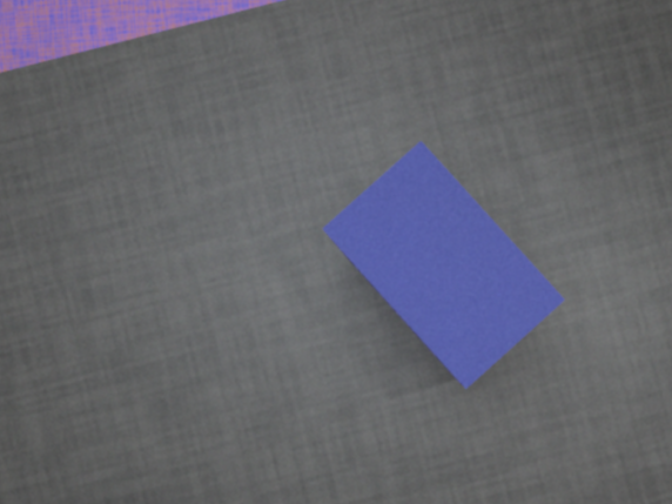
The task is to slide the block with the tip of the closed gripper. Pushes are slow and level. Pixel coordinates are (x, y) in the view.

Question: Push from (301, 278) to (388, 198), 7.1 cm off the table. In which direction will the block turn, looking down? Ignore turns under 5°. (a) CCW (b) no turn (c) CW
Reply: c
